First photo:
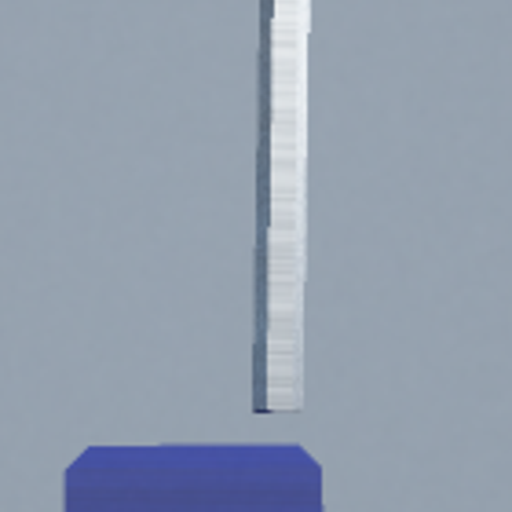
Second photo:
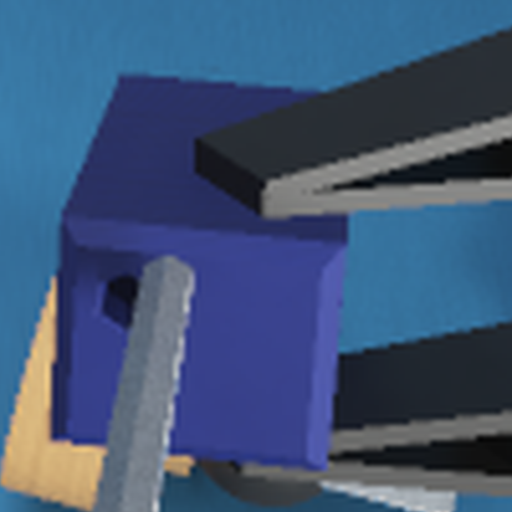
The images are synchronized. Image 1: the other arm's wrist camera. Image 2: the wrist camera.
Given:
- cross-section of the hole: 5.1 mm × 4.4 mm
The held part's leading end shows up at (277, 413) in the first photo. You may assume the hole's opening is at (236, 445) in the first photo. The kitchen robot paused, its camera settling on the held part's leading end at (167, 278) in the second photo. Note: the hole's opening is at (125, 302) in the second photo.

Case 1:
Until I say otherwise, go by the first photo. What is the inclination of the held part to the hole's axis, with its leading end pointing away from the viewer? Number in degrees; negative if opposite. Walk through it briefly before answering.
Leading end at (277, 413)
30 mm back along its center line: (282, 82)
If it were straight, that would be at (271, 85)
The difference has a component of 2.4 px toward the viewer
At about 2.18 px/mm, that's 2.4 / 2.18 = 1.1 mm
Its tail end leans asin(1.1 / 30) = 2° that way, so its leading end points away from the viewer
Answer: +2
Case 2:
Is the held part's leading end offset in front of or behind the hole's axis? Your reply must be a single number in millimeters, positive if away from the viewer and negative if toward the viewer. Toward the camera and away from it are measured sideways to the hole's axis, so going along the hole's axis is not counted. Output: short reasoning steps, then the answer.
The first photo: leading end at (277, 413), hole at (236, 445)
The second photo: leading end at (167, 278), hole at (125, 302)
Let g be the gap along the axis, d the offset away from the first photo's camera, and s the offset to the right in the first photo
s ≈ 3.7 mm
In the first photo it looks 2.8 mm out along the axis: 1.0 g = 2.8
In the second photo it looks 2.8 mm across the axis (right is positive): -0.98 d - 0.19 s = 2.8
Solving: g = 2.8 mm, d = -3.6 mm
Answer: -3.6
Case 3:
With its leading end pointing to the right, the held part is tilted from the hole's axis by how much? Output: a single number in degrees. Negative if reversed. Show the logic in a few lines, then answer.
Leading end at (277, 413)
30 mm back along its center line: (282, 82)
If it were straight, that would be at (271, 85)
The difference has a component of 11.1 px to the right
At about 10.86 px/mm, that's 11.1 / 10.86 = 1.0 mm
Its tail end leans asin(1.0 / 30) = 2° that way, so its leading end points to the left
Answer: -2
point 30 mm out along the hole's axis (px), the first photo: (232, 121)
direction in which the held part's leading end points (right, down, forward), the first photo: [-0.02, 0.99, -0.14]
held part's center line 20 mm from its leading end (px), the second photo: (152, 365)
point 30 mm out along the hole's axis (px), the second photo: (78, 450)
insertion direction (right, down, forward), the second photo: [0.14, -0.24, 0.96]
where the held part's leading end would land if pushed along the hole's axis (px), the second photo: (171, 266)
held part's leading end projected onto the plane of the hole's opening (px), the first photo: (277, 444)
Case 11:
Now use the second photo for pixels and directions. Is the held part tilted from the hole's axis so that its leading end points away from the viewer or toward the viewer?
away
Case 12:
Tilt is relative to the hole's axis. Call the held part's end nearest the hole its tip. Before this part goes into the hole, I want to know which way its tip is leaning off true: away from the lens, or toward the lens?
Away from the lens
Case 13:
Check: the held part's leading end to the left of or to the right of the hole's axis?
right
